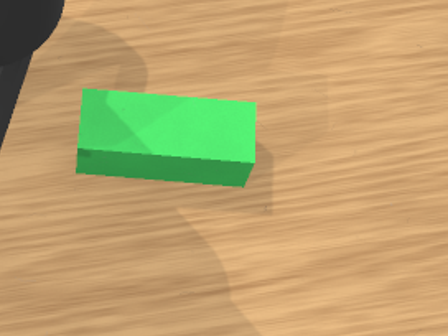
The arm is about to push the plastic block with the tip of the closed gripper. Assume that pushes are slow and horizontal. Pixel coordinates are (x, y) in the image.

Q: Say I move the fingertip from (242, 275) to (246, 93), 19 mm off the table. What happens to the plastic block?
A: It slides, and turns counterclockwise by about 45° (seen from above).
